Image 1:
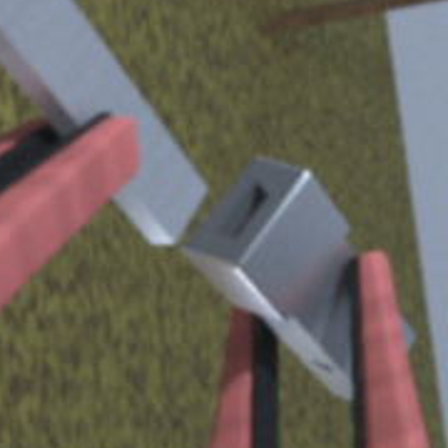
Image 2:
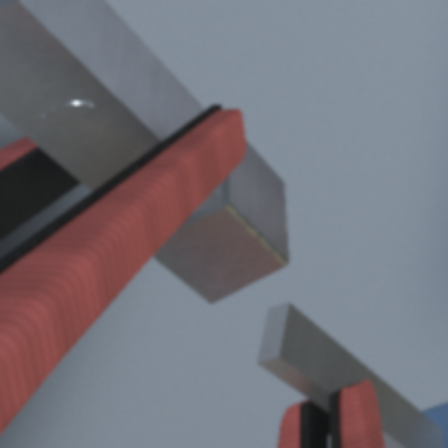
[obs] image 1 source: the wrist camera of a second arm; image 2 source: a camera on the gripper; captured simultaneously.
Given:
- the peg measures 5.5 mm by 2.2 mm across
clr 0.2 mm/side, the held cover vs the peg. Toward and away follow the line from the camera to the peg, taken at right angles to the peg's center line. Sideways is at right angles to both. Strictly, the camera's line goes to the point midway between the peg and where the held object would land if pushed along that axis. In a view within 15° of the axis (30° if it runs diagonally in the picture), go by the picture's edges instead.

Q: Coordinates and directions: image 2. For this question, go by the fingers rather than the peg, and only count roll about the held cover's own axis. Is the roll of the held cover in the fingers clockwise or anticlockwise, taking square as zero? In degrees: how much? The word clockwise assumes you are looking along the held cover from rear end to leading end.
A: 31.5° anticlockwise

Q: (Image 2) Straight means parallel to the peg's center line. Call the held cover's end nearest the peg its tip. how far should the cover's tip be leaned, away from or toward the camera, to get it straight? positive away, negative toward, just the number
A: +2.4°

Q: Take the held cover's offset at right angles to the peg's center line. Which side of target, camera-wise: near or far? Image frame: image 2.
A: Far.

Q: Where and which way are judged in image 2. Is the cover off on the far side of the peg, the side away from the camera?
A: Yes

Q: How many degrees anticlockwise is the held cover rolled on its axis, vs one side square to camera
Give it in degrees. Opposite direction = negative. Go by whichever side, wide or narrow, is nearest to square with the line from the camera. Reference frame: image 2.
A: -27.6

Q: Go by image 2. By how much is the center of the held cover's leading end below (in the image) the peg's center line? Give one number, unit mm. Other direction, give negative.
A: -4.5

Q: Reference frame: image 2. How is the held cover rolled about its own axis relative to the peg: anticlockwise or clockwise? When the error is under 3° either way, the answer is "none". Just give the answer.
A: Anticlockwise

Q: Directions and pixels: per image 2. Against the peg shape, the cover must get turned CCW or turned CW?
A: CW

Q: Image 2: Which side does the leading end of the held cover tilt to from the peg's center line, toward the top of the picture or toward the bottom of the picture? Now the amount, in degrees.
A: 1.4° down
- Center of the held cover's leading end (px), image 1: (246, 208)
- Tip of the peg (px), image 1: (180, 215)
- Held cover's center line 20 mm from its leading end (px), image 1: (315, 291)
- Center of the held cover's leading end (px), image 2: (249, 240)
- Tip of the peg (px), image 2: (273, 332)
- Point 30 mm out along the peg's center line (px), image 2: (111, 209)
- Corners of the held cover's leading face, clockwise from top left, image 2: (210, 215), (285, 180), (291, 265), (209, 307)
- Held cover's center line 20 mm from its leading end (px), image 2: (145, 139)
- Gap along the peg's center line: 9.2 mm
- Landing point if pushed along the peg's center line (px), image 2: (288, 274)
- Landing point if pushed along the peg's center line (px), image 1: (211, 158)
